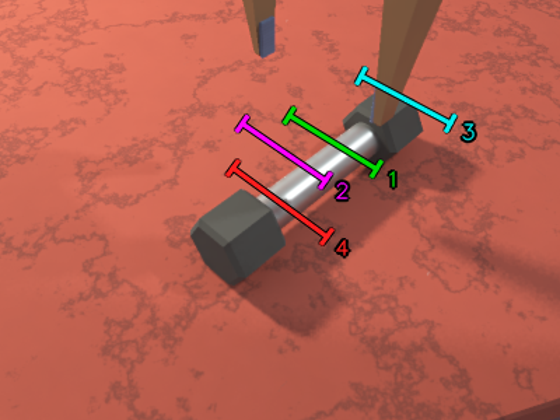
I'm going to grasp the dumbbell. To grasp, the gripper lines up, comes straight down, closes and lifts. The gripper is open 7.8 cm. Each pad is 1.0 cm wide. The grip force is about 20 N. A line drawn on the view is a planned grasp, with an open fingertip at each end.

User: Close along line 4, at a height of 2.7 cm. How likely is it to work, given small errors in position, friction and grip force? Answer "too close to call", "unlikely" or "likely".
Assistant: unlikely
